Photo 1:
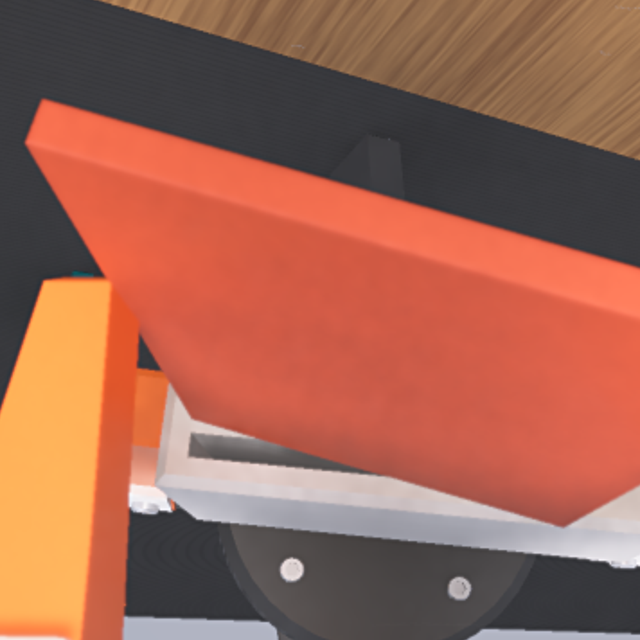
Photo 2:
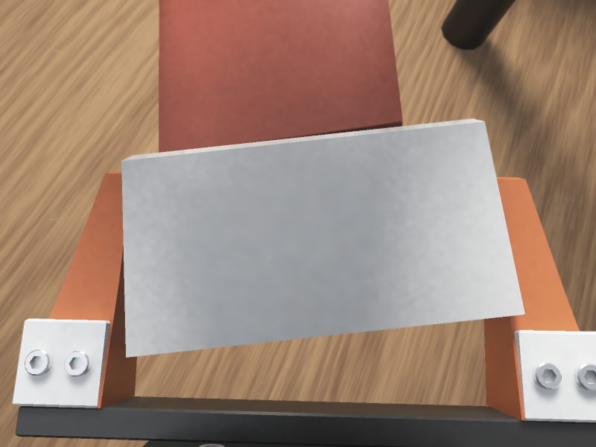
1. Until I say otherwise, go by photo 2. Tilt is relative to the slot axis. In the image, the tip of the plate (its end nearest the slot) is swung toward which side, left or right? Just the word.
left
